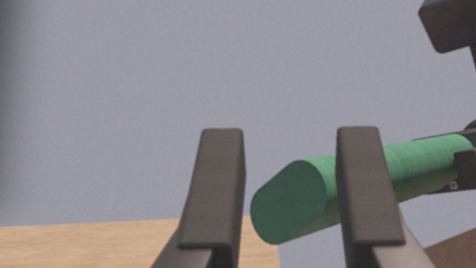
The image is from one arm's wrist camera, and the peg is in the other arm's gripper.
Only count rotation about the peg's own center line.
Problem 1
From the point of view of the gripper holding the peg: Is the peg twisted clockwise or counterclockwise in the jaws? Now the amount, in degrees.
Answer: 23° clockwise
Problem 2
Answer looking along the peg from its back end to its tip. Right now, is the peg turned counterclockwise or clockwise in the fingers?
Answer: clockwise
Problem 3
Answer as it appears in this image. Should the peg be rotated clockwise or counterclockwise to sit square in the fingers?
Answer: clockwise
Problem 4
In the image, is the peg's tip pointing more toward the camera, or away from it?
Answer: toward
